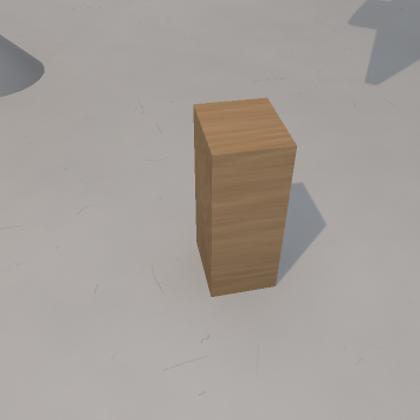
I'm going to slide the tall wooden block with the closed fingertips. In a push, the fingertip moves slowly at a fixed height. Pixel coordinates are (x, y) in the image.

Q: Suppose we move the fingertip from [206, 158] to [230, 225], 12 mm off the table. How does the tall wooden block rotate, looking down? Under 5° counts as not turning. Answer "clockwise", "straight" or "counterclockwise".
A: straight
